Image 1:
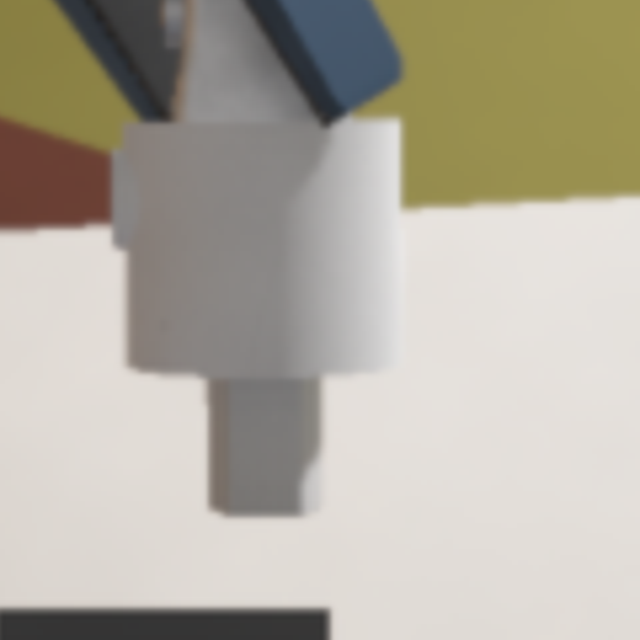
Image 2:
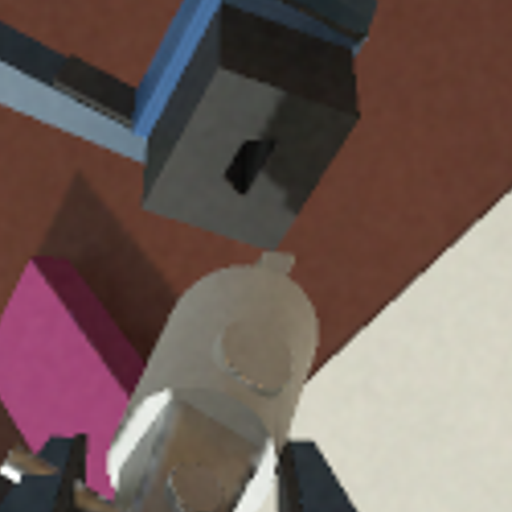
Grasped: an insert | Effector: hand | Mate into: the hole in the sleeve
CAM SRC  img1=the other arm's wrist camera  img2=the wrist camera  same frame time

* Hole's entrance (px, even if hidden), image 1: (162, 612)
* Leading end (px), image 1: (265, 513)
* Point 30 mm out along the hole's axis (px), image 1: (163, 201)
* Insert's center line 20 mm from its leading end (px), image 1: (262, 246)
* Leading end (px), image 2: (266, 272)
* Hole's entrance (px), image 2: (247, 164)
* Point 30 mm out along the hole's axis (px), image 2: (248, 379)
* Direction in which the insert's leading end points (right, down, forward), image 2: [0.27, -0.44, 0.86]
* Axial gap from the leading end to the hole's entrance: 7.4 mm
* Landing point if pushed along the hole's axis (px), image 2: (265, 225)
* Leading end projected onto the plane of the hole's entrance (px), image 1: (266, 615)
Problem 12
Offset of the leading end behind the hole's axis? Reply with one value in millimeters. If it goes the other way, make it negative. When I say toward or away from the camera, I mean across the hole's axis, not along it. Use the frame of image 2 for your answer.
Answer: 9.3
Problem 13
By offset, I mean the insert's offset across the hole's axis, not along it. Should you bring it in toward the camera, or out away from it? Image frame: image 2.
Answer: In toward the camera
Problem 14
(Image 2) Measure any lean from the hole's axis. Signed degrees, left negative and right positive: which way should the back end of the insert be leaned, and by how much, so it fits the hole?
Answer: +15°
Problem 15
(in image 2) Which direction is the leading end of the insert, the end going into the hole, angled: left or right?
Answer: right
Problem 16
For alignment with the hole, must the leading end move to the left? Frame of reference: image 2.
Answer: Yes
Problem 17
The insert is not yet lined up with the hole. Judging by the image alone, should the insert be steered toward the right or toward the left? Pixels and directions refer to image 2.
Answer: Toward the left
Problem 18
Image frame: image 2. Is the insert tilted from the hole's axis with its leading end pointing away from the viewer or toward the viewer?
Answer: Away
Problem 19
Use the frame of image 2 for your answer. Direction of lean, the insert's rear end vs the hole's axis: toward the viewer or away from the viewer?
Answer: Toward
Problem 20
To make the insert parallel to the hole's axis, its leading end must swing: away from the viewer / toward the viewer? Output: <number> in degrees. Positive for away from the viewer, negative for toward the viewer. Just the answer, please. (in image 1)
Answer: -17
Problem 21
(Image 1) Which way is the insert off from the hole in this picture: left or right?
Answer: right
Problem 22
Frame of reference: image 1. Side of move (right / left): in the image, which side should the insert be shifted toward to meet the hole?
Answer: Left
